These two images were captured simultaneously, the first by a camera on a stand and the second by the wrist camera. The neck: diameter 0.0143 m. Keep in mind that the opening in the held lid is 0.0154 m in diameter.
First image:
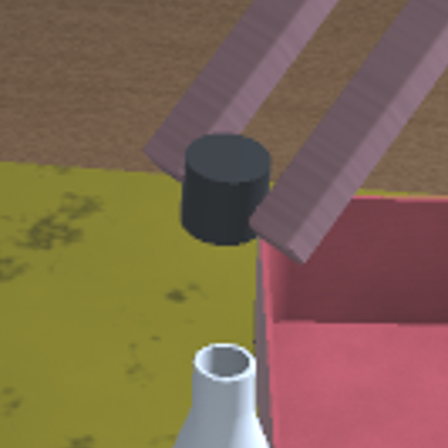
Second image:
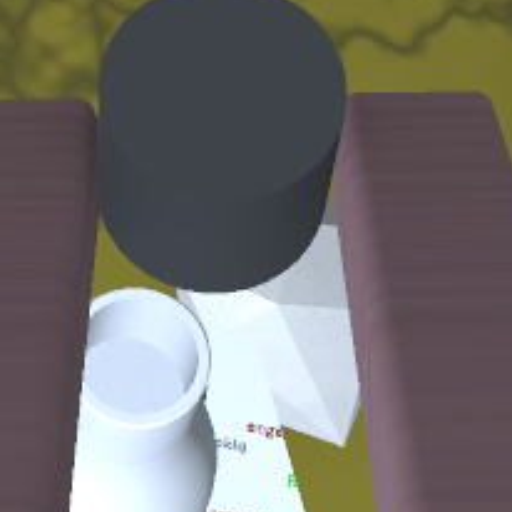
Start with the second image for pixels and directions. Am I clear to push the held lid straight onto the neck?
No. Tilt the held lid's top 5° to the right, pivoting on its bottom. Shift the held lid 1.7 mm to the left and 0.8 mm toward the viewer. Then guide it straight on.
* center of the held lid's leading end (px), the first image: (222, 220)
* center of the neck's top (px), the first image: (224, 361)
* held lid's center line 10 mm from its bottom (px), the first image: (225, 184)
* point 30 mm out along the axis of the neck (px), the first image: (228, 250)
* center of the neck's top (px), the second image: (137, 355)
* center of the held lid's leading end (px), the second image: (211, 188)
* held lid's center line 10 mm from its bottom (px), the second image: (217, 131)
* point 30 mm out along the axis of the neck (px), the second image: (177, 225)
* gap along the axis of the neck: 37.0 mm
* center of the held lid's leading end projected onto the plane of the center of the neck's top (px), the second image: (157, 353)
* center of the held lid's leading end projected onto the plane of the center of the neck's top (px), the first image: (217, 358)
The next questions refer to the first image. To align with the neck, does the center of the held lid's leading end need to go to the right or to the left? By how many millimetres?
right, 1.6 mm
